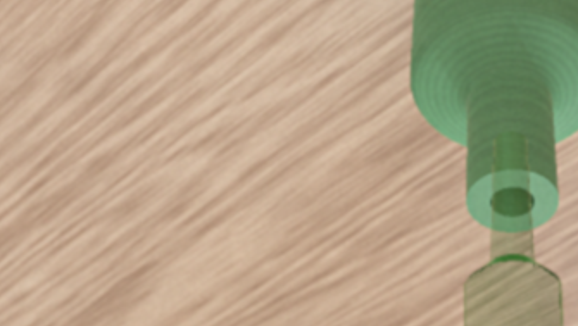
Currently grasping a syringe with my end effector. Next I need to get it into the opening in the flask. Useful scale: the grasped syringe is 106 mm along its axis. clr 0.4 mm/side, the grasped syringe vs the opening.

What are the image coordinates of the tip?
(510, 141)

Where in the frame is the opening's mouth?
(512, 202)

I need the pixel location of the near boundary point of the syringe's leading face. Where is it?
(509, 131)

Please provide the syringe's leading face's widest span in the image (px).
33

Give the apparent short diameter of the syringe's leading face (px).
21

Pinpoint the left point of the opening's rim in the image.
(490, 202)

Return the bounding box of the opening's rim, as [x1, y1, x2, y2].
[490, 186, 534, 217]

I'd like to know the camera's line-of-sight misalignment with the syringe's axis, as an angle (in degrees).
51

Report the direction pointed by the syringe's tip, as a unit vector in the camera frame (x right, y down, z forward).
[0.00, -0.83, 0.56]

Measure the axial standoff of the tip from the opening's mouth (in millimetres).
1.8

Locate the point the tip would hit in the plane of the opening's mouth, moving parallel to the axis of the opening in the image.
(509, 131)

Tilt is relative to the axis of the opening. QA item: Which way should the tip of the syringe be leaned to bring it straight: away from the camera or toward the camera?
The tip should be leaned 7° away from the camera.

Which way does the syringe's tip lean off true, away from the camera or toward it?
Toward

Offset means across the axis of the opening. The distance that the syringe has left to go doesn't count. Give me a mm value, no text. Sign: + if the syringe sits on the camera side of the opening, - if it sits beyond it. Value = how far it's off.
13.4

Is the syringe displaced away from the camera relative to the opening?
No
